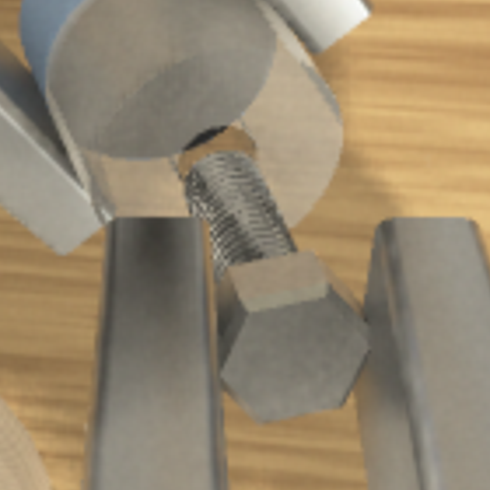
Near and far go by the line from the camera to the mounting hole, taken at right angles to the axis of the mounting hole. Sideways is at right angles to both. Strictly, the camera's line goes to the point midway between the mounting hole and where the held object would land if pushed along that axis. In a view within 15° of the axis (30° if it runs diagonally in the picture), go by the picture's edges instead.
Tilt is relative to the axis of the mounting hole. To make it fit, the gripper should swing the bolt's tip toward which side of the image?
Left
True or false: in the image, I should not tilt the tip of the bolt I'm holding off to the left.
False
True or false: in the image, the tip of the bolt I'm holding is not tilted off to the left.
True
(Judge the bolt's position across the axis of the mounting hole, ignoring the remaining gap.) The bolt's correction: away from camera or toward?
Away from the camera.
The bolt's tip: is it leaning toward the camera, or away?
away
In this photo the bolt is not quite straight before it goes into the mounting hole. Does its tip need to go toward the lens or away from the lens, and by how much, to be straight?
Toward the lens, 11.2°
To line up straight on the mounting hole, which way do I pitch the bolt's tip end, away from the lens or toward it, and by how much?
Toward the lens, 11.2°
